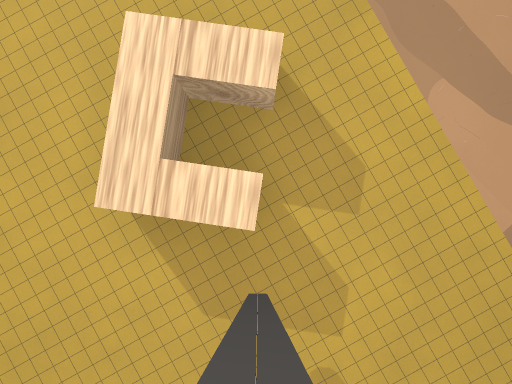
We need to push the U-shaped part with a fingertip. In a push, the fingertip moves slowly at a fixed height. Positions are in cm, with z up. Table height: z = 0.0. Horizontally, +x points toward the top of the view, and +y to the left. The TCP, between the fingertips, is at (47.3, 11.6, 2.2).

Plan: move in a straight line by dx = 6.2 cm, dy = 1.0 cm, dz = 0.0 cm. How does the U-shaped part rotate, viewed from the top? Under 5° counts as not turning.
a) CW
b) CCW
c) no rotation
b

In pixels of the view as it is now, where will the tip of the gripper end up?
(235, 164)

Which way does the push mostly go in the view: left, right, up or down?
up

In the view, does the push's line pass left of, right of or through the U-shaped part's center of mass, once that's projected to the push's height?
Right of it
